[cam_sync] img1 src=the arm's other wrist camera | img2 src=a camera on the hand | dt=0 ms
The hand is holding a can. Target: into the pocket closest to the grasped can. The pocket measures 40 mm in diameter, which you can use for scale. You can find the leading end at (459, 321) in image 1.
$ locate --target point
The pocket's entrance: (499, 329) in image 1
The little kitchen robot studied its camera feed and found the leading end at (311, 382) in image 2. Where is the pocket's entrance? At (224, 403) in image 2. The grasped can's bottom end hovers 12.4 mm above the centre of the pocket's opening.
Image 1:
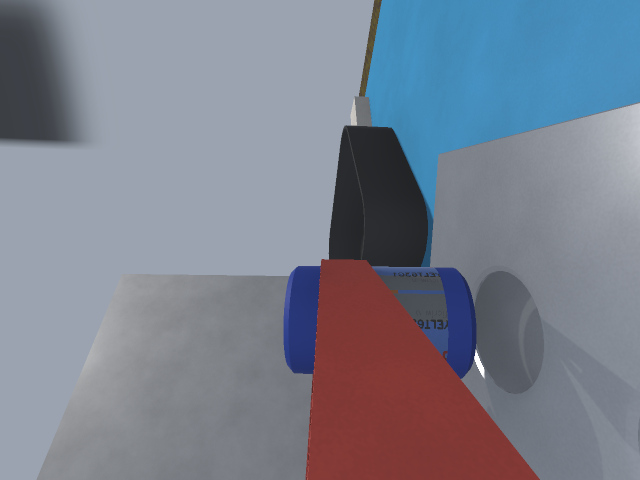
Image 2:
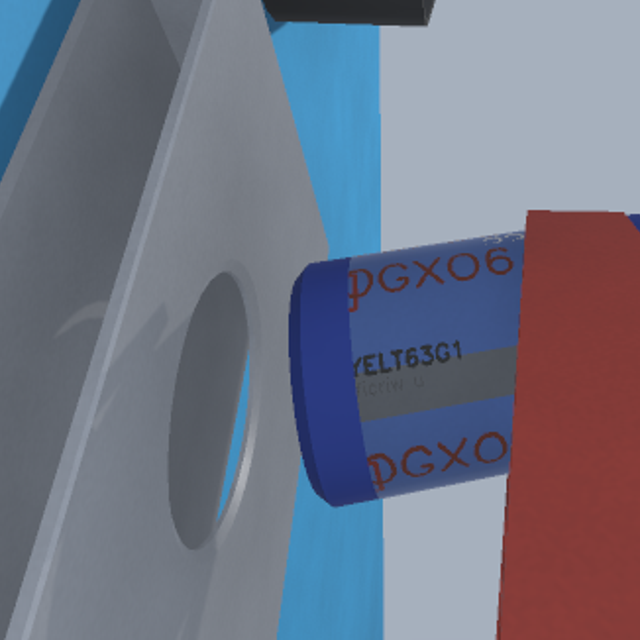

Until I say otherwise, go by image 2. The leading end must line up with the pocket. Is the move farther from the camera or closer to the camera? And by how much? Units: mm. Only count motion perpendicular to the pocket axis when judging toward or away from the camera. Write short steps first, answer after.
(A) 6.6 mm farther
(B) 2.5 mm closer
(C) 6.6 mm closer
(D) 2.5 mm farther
Image 2: leading end at (311, 382), pocket at (224, 403)
Image 1: leading end at (459, 321), pocket at (499, 329)
Let g be the gap along the axis, d the offset away from image 2's camera, and s the offset downward in image 2
s ≈ -3.0 mm
In image 2 it looks 12.6 mm out along the axis: 0.96 g + 0.28 d = 12.6
In image 1 it looks -2.7 mm across the axis (down is positive): -1.0 d + 0.07 s = -2.7
Solving: g = 12.4 mm, d = 2.5 mm
Final answer: B

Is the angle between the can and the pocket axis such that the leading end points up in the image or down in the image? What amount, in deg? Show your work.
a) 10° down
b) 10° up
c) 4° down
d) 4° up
Leading end at (311, 382)
30 mm back along its center line: (498, 350)
If it were straight, that would be at (500, 382)
The difference has a component of 32.2 px up in the image
At about 6.35 px/mm, that's 32.2 / 6.35 = 5.1 mm
Its tail end leans asin(5.1 / 30) = 10° that way, so its leading end points down in the image
Final answer: a

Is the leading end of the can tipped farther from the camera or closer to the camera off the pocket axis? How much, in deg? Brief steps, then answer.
If it were straight, the can would be seen about 80° from end-on
It's seen about 81° from end-on
Its tail end leans 81 - 80 = 1° farther from the camera, so its leading end points closer to the camera
Final answer: Closer, 1°
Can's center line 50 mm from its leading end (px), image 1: (315, 318)
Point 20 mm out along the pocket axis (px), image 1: (442, 329)
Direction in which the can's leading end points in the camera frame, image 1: [1.00, 0.00, -0.09]
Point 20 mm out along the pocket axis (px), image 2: (356, 403)
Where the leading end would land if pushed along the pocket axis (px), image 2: (230, 382)
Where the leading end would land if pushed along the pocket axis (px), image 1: (493, 321)
